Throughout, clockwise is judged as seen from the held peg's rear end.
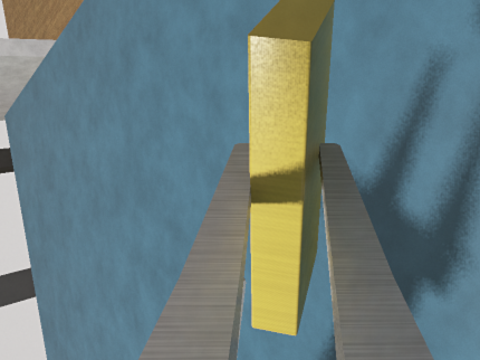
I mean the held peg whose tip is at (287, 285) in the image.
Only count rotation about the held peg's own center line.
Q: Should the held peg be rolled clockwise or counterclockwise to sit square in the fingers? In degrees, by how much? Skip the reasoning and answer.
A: 12° counterclockwise
